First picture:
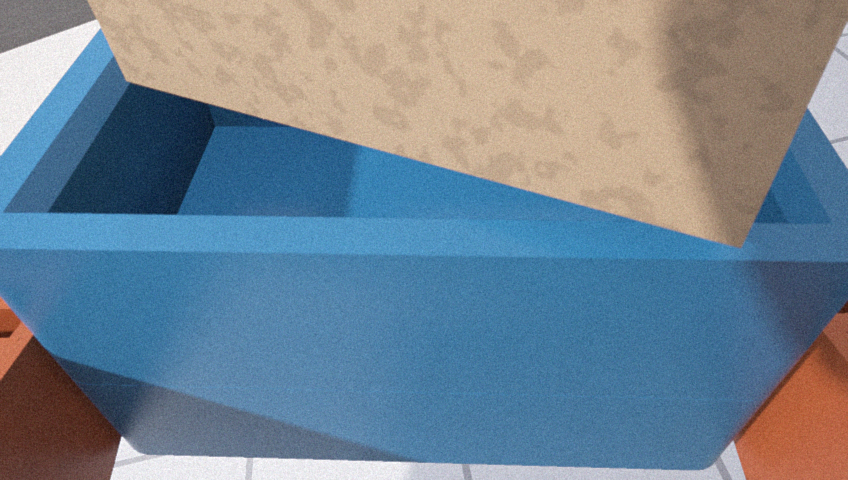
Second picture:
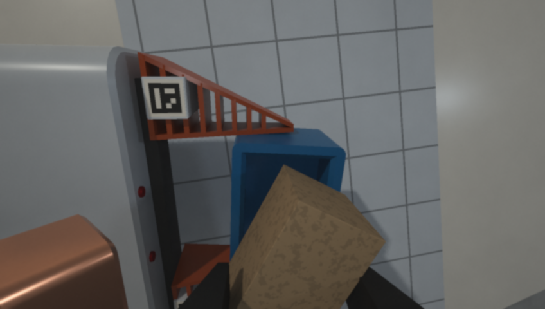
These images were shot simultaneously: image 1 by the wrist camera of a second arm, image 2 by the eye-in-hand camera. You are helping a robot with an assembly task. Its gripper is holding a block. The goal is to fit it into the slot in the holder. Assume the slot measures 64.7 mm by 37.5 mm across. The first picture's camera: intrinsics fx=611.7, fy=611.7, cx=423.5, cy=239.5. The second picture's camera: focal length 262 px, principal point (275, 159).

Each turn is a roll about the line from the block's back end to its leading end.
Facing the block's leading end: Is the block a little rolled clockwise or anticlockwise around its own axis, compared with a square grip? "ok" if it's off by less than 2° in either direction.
Anticlockwise

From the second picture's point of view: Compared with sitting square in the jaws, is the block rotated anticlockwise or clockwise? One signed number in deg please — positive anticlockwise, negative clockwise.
-27
